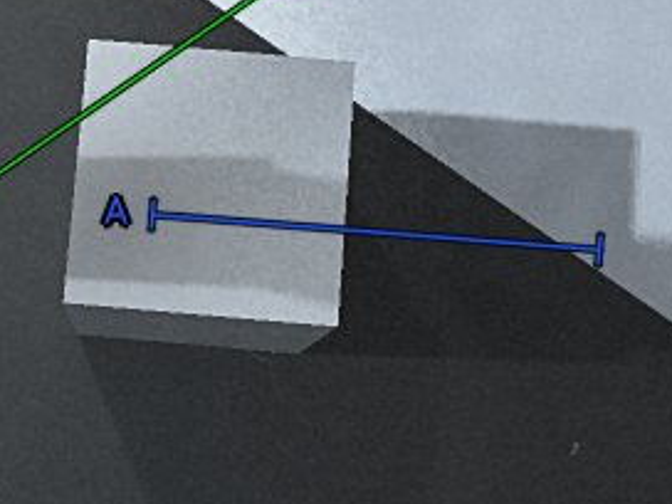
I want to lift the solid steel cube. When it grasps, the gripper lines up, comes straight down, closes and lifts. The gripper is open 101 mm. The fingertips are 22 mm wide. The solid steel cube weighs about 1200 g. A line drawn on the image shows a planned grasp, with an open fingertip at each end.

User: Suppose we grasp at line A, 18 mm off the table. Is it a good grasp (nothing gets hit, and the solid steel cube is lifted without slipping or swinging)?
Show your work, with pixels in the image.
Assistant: Open fingertips: (152, 214) and (599, 249)
Way in: a finger hits the solid steel cube at (145, 229).
Answer: No
